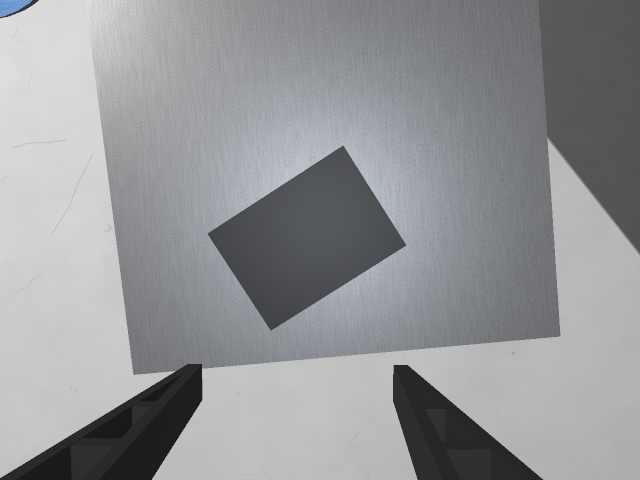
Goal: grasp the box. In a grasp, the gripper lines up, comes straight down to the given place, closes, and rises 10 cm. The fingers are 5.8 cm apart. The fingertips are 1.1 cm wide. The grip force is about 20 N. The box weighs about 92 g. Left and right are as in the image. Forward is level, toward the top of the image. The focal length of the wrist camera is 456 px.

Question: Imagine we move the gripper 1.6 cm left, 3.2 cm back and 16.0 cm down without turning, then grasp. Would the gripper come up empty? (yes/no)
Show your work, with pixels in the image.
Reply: Open fingertips: (247, 337) and (335, 337)
Their height above the table: 2.9 cm
Way in: clear.
Between the pads: nothing. They close 0.6 cm to the side of it.
Answer: yes
